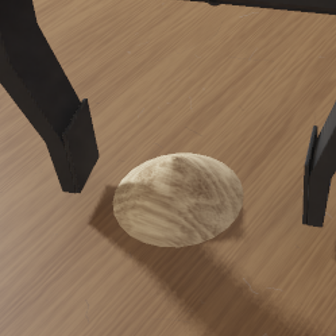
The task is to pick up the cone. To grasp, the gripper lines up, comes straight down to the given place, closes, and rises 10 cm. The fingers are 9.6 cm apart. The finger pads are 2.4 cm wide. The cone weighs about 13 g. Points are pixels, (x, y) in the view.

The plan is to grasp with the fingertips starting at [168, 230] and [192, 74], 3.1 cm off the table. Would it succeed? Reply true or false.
false
